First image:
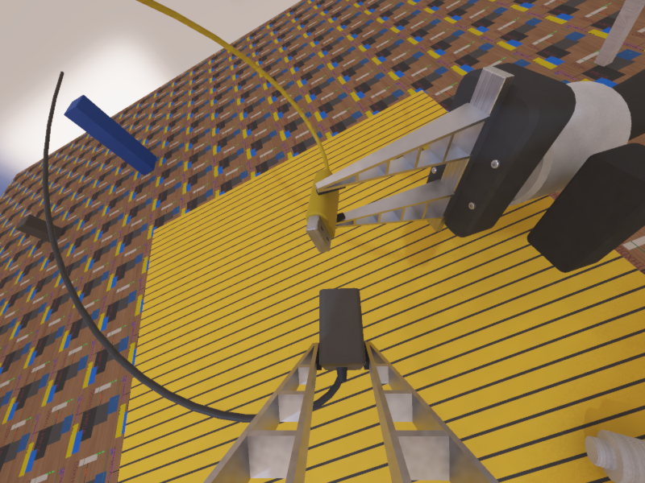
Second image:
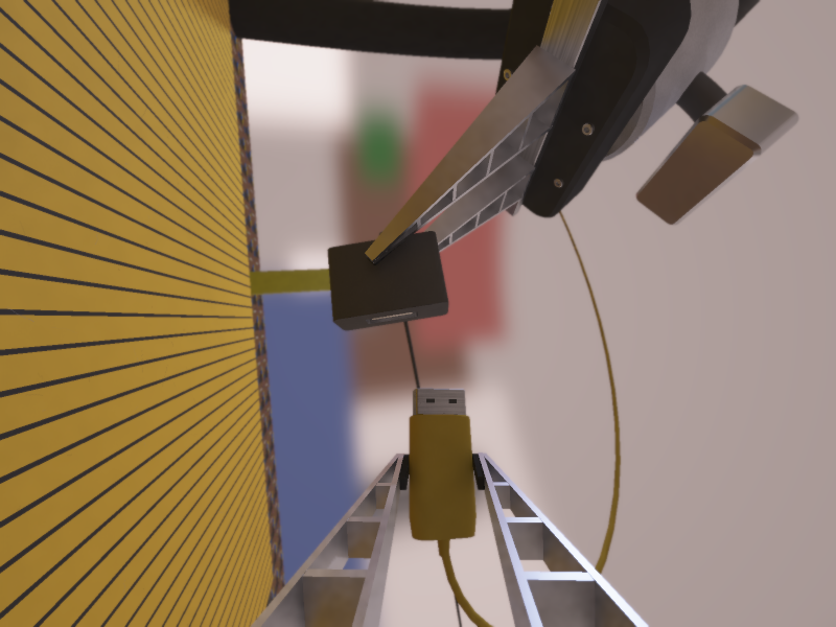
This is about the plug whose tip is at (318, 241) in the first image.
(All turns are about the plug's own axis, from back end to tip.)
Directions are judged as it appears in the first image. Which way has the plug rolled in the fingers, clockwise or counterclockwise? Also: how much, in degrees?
counterclockwise, 17 degrees
